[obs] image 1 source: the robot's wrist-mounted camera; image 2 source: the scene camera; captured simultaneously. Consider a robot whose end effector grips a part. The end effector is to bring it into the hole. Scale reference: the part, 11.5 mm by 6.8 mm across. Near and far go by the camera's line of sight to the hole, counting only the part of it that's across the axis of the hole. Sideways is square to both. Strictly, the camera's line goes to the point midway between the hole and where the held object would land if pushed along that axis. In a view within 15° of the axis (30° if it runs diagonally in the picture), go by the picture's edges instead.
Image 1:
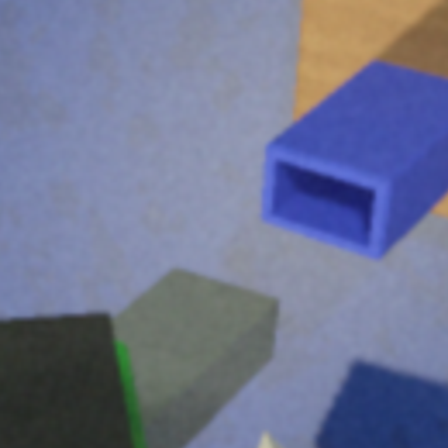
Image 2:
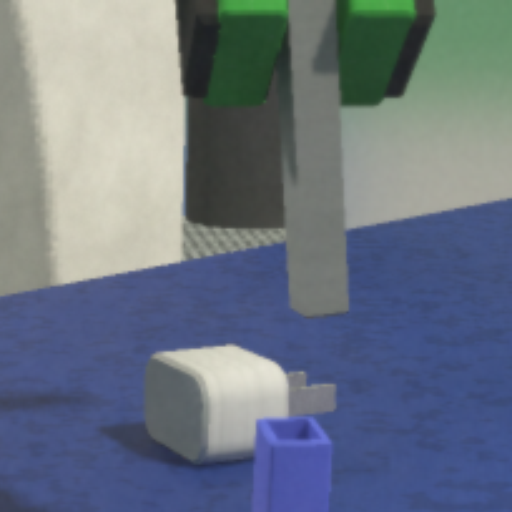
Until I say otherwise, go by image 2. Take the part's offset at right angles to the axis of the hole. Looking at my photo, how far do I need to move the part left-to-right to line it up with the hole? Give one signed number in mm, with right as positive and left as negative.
-2.9 mm
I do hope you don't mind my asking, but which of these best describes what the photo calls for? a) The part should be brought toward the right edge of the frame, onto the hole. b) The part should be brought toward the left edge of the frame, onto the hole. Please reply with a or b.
b
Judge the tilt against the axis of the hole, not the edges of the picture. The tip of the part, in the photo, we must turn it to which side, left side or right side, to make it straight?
left
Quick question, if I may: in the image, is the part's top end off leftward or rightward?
It is off 6° leftward.
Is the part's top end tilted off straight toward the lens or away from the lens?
Away from the lens, 3 degrees.
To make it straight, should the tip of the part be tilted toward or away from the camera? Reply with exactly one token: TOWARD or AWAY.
AWAY
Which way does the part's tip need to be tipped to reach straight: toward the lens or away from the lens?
Away from the lens, by 3°.
